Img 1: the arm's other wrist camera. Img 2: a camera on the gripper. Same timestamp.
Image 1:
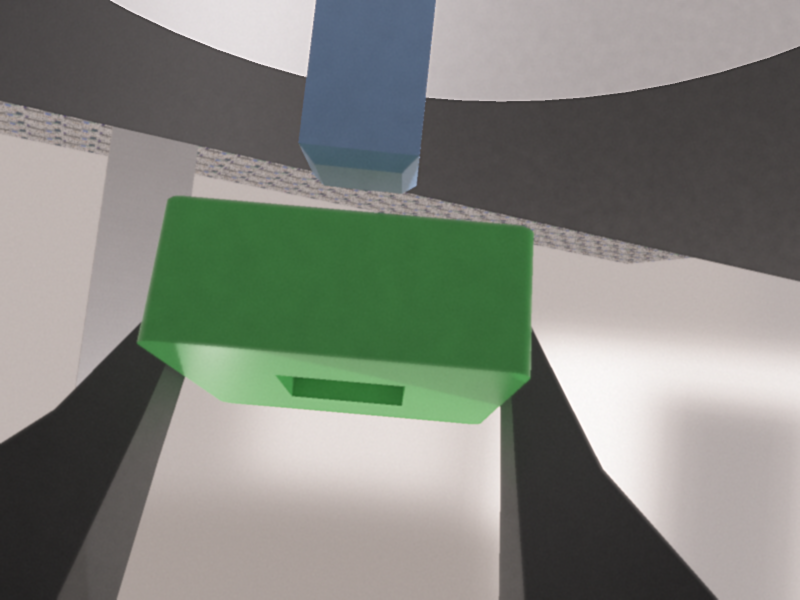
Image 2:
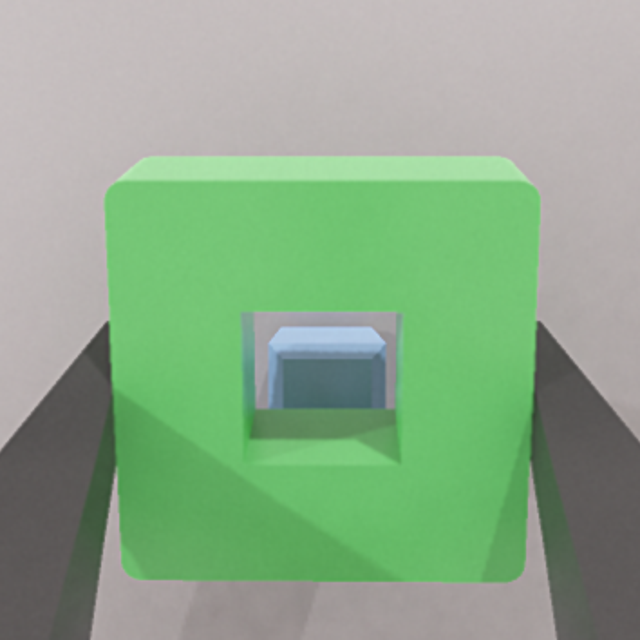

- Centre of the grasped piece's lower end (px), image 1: (356, 273)
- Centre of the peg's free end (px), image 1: (360, 180)
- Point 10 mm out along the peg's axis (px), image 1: (352, 250)
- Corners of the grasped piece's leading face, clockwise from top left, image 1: (162, 192), (537, 225), (484, 325), (239, 304)
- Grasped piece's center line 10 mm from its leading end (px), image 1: (349, 337)
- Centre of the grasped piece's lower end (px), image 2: (325, 341)
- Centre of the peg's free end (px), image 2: (327, 403)
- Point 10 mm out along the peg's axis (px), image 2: (327, 412)
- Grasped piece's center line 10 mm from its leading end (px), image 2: (323, 366)
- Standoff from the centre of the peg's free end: 12 mm
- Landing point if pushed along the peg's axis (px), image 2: (325, 336)
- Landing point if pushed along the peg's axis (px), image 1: (365, 194)

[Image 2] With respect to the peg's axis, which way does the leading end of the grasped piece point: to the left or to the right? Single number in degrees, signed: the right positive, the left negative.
1

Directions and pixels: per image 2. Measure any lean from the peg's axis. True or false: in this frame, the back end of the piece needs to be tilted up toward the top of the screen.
True

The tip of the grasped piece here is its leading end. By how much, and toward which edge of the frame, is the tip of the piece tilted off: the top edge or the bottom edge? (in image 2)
13° toward the top edge

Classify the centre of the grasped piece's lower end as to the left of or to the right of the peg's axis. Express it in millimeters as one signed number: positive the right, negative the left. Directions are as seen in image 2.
0

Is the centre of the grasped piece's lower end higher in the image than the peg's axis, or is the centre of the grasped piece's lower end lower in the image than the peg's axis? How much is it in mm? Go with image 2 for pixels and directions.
9 mm higher

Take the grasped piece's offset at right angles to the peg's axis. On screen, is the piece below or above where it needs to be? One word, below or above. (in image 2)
above

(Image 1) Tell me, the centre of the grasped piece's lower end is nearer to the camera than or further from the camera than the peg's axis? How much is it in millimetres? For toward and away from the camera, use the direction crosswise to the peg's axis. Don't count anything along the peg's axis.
9 mm further

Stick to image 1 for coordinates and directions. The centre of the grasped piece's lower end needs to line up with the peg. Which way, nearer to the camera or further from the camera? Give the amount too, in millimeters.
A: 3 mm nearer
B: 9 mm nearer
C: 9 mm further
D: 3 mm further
B
